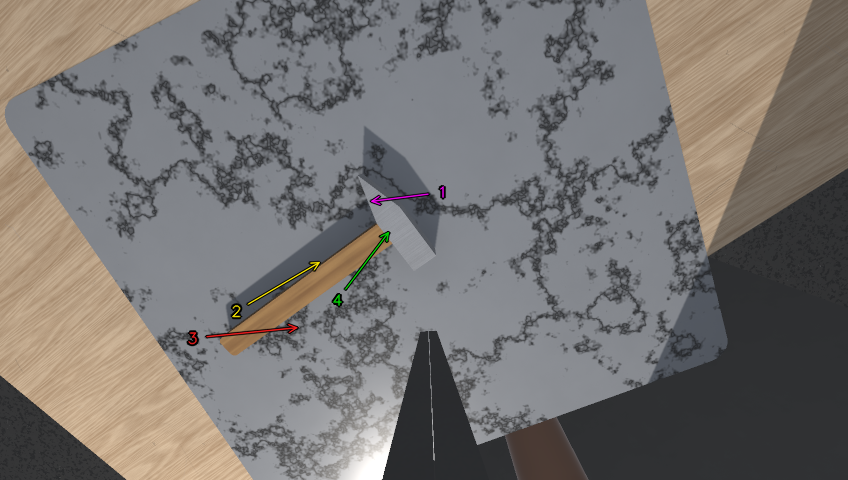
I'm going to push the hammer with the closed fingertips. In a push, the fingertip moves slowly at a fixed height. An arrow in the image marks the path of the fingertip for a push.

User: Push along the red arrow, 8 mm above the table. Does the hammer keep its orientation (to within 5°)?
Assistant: No
